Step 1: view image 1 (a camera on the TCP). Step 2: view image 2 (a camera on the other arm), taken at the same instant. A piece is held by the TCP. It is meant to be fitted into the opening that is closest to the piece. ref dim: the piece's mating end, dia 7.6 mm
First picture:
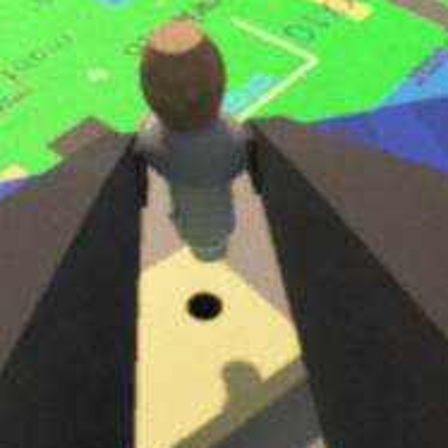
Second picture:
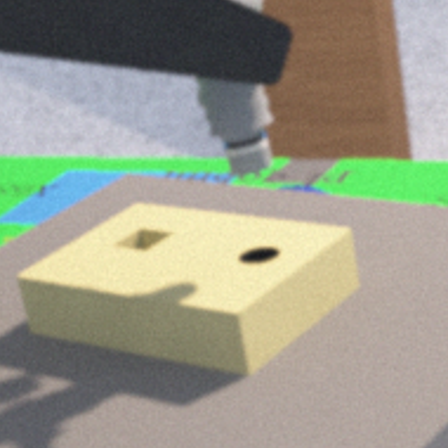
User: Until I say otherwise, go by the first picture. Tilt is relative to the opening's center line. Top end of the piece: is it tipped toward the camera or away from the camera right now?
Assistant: toward
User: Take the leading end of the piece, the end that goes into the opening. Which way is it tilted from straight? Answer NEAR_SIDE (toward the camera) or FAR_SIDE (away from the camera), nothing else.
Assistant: FAR_SIDE
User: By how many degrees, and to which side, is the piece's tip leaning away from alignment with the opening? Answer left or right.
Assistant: 6.7 degrees, right
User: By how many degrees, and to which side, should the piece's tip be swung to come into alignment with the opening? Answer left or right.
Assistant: 6.7 degrees, left
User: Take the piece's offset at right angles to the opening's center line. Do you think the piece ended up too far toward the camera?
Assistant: No
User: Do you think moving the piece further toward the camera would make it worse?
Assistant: No
